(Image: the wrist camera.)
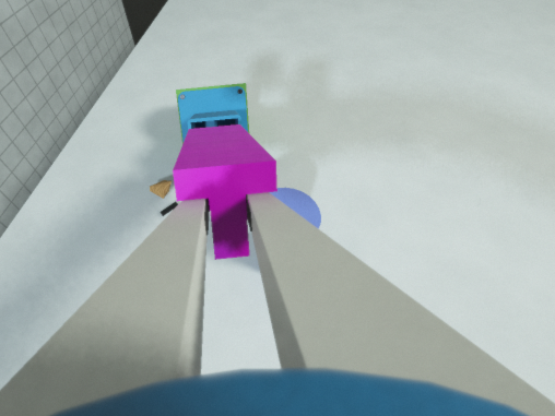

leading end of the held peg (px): (216, 151)
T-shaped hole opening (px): (216, 143)
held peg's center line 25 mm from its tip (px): (217, 158)
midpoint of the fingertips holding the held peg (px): (225, 193)
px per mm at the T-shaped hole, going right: 1.1
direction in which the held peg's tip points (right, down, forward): [-0.05, -0.26, 0.96]
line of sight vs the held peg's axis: 11°
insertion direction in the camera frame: [-0.02, -0.27, 0.96]
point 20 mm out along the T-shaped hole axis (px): (216, 147)
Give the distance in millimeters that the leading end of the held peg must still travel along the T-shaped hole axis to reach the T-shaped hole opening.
Unclear when looking along the axis: probably 20 to 50 mm. A side view would help.
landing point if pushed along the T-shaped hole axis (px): (216, 144)
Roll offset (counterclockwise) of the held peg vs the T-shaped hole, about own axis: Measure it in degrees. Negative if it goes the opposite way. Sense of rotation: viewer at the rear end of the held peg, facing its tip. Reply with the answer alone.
-1
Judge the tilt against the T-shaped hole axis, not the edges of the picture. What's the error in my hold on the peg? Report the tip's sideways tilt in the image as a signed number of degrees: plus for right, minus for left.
-2°
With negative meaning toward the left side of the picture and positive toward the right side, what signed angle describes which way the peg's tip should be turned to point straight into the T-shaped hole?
+2°
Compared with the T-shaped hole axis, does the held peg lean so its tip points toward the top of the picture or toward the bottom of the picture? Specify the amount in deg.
0°
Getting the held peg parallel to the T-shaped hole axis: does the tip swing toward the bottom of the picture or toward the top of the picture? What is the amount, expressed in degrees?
0°
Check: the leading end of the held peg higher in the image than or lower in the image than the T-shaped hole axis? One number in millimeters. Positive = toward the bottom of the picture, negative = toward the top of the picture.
0.9
